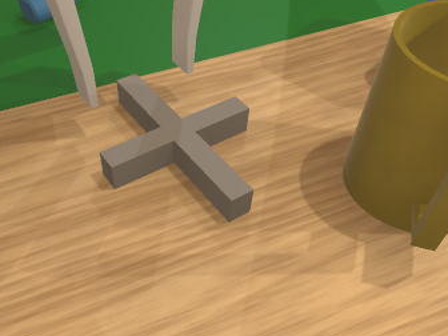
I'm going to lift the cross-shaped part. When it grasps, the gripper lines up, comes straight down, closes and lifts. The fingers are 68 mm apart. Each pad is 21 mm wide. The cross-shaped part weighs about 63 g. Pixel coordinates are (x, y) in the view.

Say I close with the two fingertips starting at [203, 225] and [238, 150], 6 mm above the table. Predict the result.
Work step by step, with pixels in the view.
Way in: clear.
The fingers overlap it by 13 mm from their tips.
Width at the pads: 31 mm
Once gripped, the pads press on it head-on.
Weight: about 63 g
Center of mass: [177, 140], 49 mm horizontally from the middle of where it's gripped
The pads can hold that.
Answer: It's held firmly, and lifts cleanly.
